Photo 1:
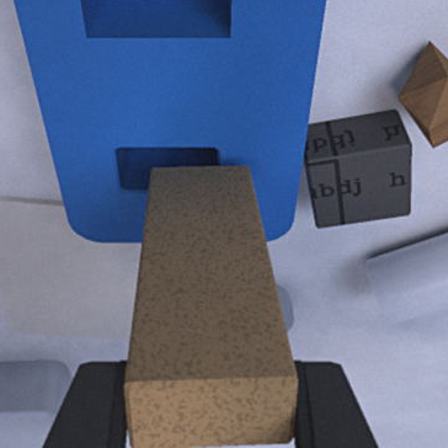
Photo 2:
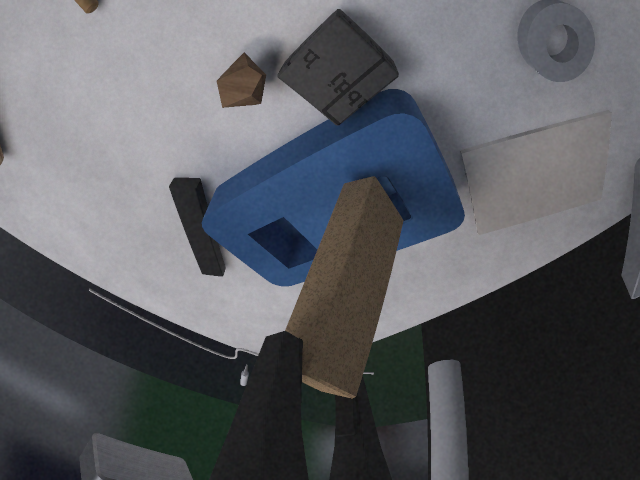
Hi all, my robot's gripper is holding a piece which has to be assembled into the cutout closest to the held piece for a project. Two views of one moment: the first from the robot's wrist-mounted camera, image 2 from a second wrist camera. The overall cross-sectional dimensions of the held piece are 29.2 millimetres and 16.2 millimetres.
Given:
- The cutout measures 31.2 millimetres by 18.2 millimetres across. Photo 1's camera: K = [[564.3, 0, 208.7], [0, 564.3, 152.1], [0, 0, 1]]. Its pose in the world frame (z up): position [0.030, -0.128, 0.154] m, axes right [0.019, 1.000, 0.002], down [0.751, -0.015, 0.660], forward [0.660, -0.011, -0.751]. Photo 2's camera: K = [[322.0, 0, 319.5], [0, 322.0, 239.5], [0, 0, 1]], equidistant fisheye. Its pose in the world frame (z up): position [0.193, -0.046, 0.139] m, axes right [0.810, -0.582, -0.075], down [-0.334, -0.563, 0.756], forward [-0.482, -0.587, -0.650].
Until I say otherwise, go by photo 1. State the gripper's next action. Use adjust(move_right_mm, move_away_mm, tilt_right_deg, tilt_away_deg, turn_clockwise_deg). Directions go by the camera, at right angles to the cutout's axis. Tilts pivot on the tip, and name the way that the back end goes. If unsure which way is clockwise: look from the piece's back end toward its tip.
adjust(-10.4, -0.1, -1, 16, 0)
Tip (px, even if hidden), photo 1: (200, 189)
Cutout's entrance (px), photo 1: (167, 171)
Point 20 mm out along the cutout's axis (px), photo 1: (163, 219)
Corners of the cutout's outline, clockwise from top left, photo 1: (114, 149), (218, 148), (217, 191), (120, 191)
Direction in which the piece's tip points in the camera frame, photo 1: [-0.04, -0.42, 0.91]
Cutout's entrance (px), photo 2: (383, 205)
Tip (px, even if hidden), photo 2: (375, 201)
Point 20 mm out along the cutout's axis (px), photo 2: (385, 237)
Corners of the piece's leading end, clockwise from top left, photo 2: (346, 183), (374, 176), (402, 219), (375, 223)
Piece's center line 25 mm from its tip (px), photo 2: (361, 247)
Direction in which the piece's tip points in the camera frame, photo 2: [0.32, -0.80, 0.51]
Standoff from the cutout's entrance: 0.7 cm
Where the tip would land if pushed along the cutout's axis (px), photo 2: (374, 190)
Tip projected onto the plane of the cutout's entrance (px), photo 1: (200, 172)
